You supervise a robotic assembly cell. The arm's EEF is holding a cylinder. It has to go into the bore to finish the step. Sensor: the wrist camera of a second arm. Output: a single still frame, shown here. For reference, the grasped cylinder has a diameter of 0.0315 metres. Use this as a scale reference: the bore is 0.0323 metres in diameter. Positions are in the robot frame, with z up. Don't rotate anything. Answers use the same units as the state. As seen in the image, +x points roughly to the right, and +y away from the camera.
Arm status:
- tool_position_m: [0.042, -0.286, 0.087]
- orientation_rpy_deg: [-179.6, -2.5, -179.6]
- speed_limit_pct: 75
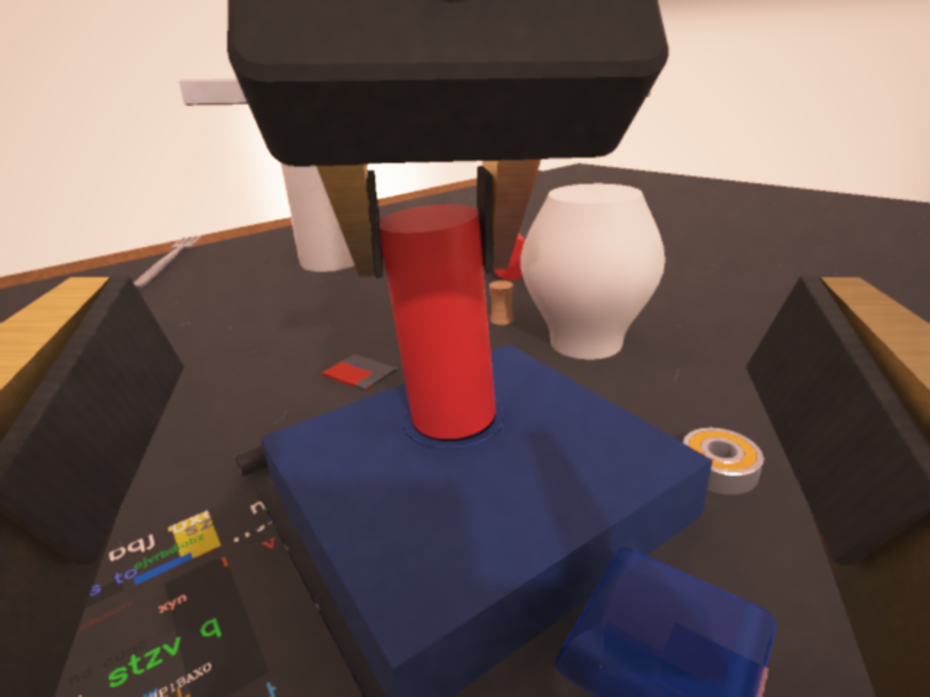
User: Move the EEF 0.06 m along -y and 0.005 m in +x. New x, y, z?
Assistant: [0.047, -0.346, 0.087]

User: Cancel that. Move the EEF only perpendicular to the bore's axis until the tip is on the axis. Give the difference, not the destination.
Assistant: [0.000, 0.002, 0.000]
